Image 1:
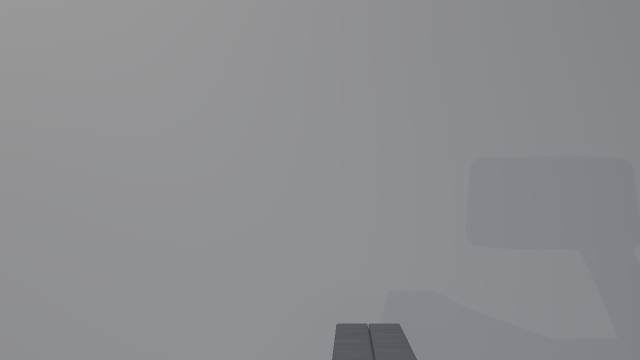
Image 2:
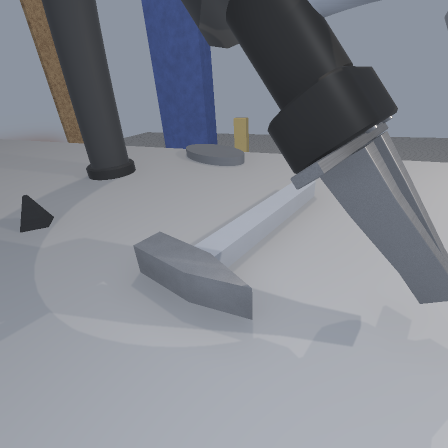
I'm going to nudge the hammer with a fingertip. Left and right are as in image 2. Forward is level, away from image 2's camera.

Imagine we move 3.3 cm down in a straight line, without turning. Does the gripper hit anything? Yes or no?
Yes
